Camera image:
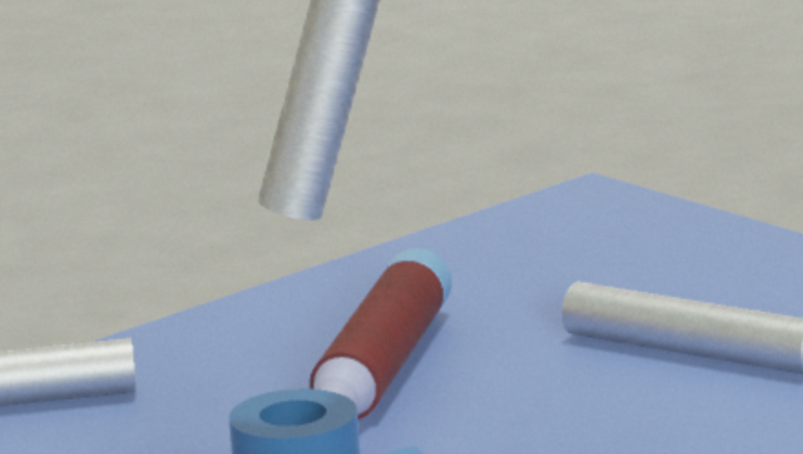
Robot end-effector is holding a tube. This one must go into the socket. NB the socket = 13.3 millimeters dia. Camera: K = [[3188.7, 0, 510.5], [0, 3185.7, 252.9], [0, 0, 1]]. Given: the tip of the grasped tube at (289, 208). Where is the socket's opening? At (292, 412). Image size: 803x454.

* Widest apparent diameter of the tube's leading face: 67 px
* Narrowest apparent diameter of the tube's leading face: 16 px
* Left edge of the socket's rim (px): (259, 415)
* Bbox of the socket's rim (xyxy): [259, 400, 326, 426]
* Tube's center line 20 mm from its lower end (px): (316, 109)
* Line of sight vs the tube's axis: 76.3°
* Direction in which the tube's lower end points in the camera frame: [-0.27, 0.94, 0.23]
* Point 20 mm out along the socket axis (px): (285, 317)
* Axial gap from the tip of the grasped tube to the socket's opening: 42.7 mm
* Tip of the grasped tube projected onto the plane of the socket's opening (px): (304, 414)
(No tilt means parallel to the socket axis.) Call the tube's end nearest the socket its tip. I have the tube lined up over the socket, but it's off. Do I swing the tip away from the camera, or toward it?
Away from the camera.
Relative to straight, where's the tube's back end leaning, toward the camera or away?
It's leaning away from the camera.
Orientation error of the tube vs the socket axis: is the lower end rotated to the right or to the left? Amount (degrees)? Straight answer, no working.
18.4° left
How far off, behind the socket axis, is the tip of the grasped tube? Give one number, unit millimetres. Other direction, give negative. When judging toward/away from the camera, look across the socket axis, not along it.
-1.4
